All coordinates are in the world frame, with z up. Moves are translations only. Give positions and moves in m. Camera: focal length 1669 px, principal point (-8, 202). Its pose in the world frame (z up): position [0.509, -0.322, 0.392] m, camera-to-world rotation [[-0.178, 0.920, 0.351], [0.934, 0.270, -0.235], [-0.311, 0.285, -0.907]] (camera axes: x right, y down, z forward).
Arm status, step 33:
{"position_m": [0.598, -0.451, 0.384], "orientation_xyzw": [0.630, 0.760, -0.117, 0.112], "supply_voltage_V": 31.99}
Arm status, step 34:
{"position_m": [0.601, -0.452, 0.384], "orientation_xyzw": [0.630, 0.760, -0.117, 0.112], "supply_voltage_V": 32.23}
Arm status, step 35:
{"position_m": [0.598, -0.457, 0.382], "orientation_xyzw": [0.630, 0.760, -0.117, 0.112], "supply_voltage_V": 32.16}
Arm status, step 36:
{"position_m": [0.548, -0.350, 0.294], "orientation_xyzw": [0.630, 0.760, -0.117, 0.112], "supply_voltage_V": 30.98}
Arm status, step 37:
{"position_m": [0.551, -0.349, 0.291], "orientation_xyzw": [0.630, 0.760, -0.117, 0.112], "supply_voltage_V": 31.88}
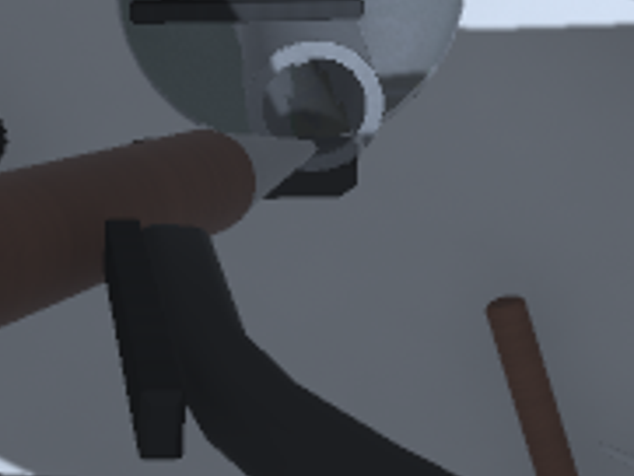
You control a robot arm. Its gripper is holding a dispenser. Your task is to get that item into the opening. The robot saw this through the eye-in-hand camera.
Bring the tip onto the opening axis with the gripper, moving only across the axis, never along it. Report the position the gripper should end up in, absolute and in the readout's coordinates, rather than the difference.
[0.547, -0.349, 0.291]
